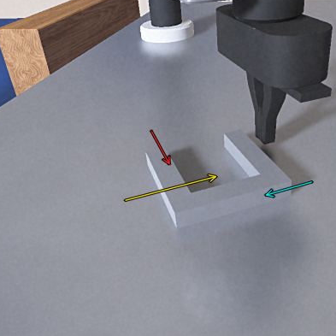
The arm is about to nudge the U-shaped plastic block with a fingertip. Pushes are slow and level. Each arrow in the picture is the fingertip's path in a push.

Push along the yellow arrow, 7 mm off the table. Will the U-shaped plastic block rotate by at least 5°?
No.
